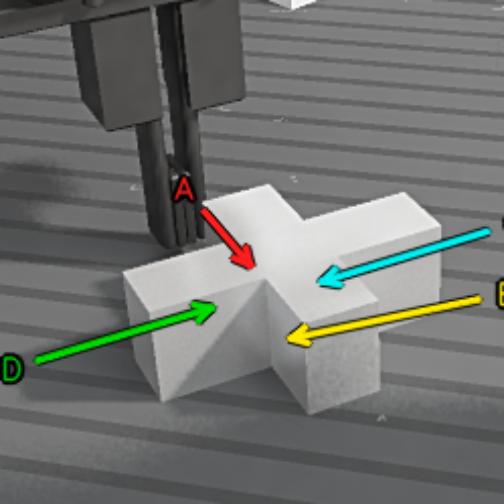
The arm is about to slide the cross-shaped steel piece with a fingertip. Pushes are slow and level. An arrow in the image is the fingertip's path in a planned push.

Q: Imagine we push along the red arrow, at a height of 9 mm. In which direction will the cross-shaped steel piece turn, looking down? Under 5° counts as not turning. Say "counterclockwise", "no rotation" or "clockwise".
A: no rotation
